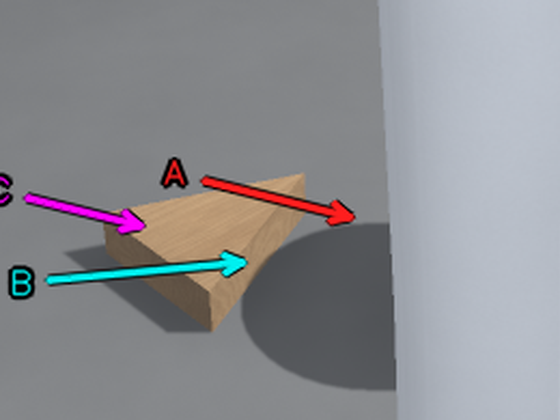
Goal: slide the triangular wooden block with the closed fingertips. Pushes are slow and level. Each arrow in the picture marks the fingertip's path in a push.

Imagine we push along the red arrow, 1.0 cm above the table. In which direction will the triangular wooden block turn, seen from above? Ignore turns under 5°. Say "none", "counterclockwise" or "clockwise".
clockwise
